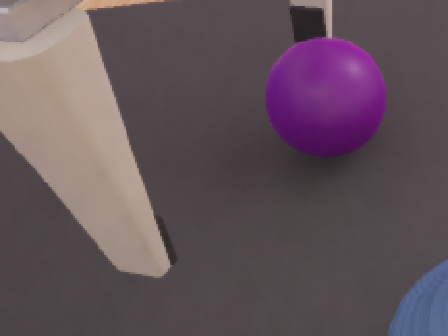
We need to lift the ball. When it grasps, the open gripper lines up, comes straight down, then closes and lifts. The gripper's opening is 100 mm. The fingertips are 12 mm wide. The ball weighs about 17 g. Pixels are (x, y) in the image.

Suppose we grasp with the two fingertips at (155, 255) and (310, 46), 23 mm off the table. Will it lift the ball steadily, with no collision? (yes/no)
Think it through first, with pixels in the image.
Way in: clear.
The fingers overlap it by 13 mm from their tips.
They only catch its edge, so the first finger pushes it aside.
Answer: no
